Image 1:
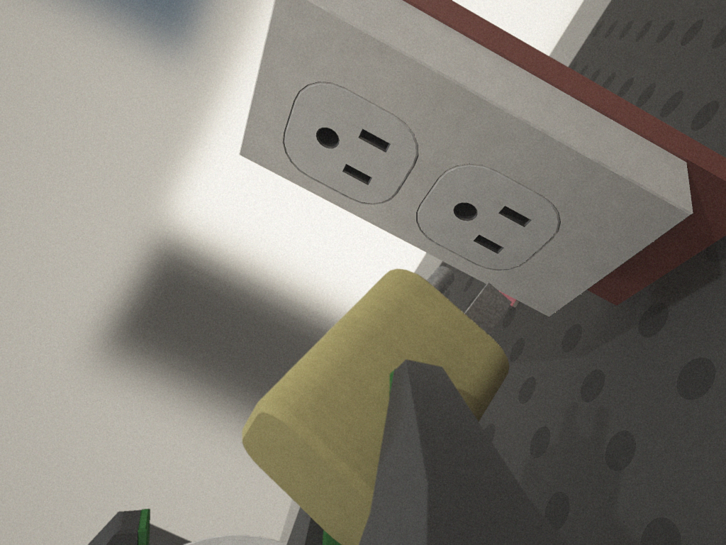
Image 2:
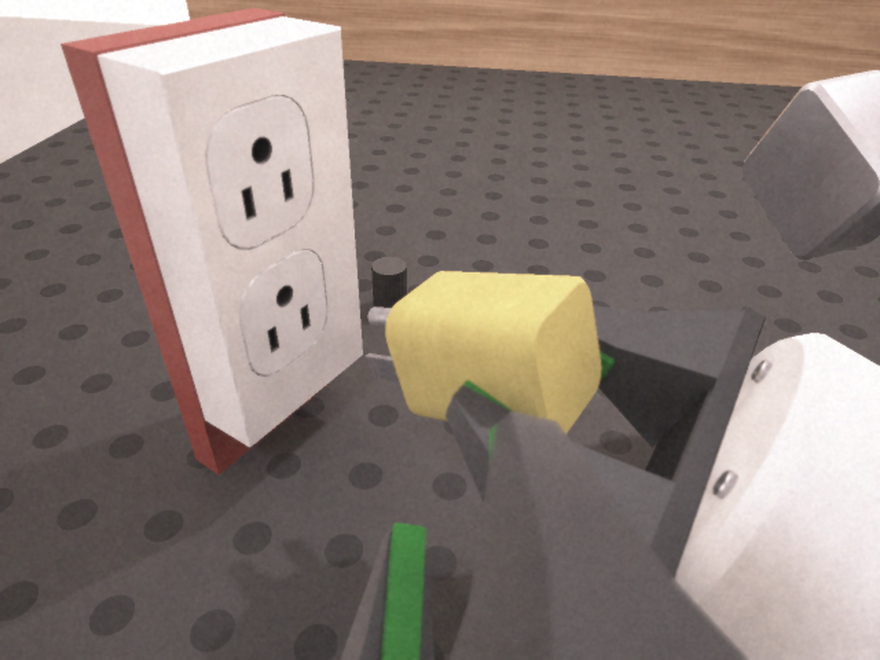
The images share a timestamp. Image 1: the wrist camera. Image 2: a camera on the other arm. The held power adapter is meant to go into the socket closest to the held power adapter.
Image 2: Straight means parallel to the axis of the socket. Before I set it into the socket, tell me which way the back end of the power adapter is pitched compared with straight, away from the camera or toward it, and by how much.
Toward the camera by 14.3°

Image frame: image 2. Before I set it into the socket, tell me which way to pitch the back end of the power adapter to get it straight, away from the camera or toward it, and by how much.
Away from the camera by 14.3°

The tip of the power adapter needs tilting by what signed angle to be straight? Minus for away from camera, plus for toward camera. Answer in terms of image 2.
+14.3°

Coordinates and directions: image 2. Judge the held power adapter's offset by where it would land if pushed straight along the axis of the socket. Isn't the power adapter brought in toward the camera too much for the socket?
No

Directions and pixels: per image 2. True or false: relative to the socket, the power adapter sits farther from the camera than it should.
True

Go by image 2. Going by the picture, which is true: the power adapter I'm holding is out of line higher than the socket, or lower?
higher

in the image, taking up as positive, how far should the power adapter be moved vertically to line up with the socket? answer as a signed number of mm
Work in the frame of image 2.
-4.8 mm

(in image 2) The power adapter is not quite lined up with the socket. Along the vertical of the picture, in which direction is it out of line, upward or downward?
Upward

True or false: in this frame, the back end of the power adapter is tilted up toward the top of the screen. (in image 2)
True

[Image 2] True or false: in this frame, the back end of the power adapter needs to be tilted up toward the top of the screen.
False
